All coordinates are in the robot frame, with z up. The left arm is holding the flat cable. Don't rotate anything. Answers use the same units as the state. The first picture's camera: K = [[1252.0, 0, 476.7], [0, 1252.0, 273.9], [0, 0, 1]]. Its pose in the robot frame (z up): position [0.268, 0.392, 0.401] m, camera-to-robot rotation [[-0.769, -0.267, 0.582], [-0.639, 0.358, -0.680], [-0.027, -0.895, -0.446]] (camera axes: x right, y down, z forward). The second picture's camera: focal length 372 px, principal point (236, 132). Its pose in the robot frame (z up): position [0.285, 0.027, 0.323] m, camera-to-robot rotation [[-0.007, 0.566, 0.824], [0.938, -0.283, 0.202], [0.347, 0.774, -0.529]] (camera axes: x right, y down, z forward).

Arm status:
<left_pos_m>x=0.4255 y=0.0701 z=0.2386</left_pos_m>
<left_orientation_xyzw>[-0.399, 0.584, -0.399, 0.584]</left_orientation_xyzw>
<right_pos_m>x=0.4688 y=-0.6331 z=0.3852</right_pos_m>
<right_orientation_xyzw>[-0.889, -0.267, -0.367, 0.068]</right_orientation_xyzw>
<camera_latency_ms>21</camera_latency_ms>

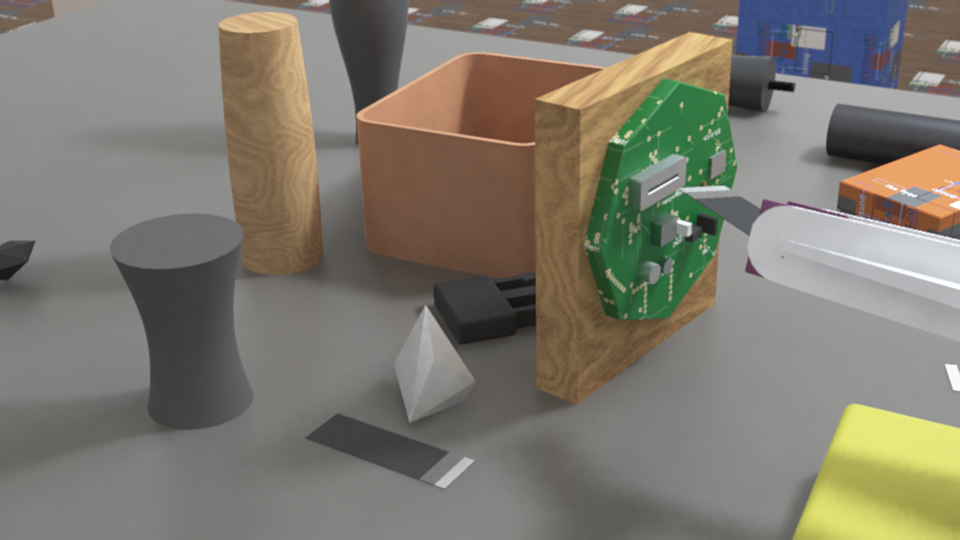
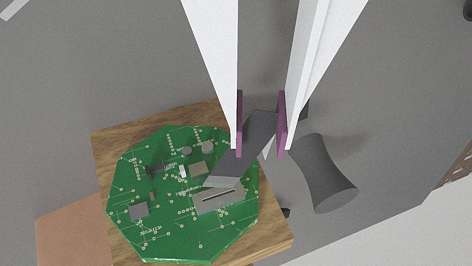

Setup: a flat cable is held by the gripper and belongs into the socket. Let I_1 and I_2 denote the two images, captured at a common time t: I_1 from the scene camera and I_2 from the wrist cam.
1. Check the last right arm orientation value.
[-0.889, -0.267, -0.367, 0.068]
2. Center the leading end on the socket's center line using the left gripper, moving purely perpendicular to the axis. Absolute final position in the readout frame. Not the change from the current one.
x=0.4255 y=0.0710 z=0.2369
